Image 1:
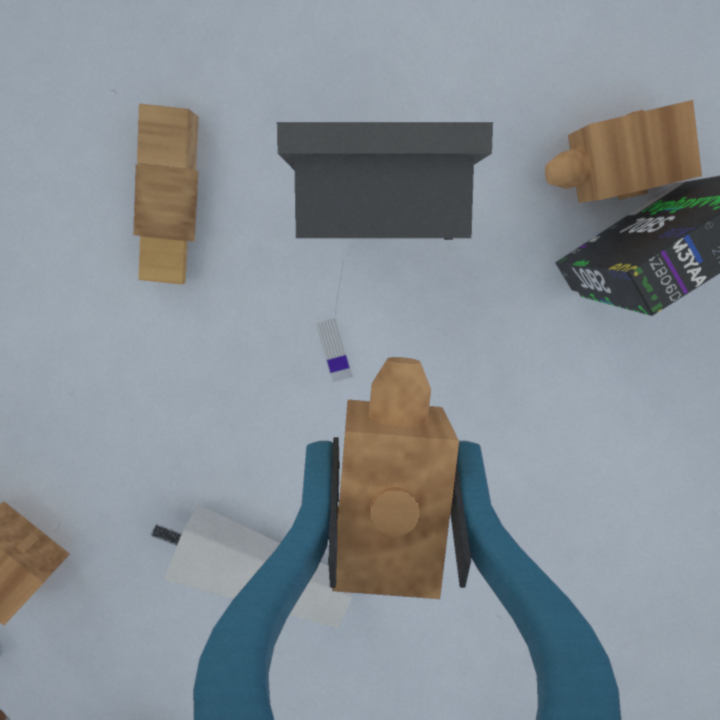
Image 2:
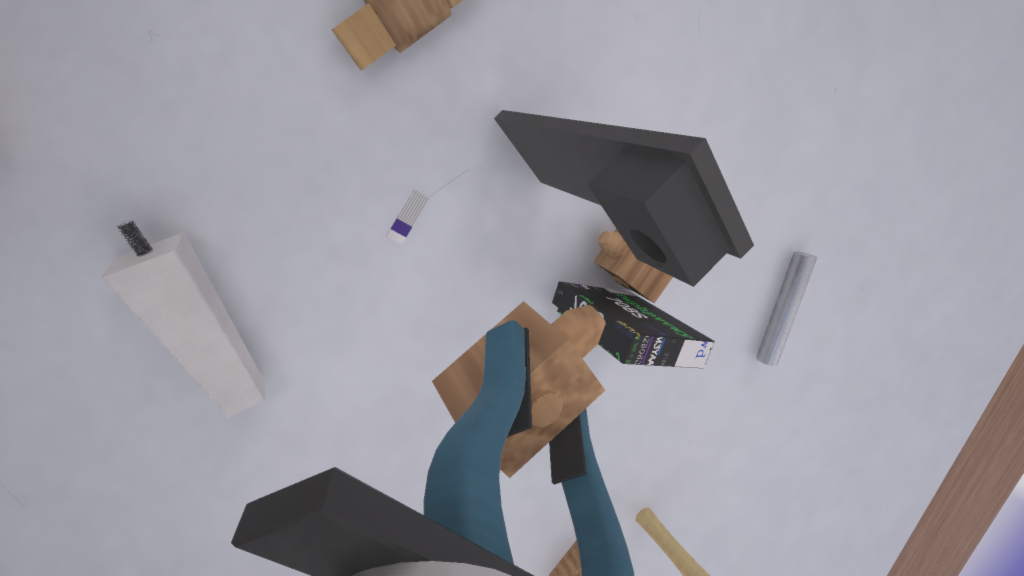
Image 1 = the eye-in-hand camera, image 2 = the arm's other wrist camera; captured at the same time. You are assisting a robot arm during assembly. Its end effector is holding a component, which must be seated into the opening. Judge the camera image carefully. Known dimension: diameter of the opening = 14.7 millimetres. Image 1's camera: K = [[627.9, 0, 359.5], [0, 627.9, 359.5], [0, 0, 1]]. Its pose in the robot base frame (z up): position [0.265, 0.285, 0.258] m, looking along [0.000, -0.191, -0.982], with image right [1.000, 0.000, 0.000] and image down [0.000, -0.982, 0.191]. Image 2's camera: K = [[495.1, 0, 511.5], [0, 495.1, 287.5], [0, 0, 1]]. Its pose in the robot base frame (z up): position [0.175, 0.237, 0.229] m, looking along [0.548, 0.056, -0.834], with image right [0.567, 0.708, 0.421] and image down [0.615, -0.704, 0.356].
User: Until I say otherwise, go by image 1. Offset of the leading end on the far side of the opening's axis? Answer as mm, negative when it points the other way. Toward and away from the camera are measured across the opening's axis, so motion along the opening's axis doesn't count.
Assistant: -4.9
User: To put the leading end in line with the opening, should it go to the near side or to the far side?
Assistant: Far side
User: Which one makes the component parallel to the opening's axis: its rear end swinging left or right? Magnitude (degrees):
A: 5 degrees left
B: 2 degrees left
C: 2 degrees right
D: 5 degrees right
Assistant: D
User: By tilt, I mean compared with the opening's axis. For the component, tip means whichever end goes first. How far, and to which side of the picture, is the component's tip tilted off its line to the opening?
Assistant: 5° to the right
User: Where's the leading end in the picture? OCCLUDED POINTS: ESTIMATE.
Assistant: [403, 360]
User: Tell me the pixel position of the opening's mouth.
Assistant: [403, 238]
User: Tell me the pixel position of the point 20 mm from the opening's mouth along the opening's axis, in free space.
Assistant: [402, 326]
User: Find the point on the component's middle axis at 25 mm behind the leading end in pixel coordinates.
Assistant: [393, 465]
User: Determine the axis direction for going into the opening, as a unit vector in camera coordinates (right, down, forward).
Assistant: [0.00, -0.98, -0.19]
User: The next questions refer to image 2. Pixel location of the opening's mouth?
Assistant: [647, 246]
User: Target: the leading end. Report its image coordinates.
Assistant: [596, 314]
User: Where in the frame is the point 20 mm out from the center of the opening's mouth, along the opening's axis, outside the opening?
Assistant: [603, 291]
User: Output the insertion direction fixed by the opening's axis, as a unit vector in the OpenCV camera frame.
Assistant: [0.71, -0.70, 0.06]
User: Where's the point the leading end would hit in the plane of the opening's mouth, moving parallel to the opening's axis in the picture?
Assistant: [658, 251]
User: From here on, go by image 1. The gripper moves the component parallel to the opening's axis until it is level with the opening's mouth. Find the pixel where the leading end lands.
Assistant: [405, 238]
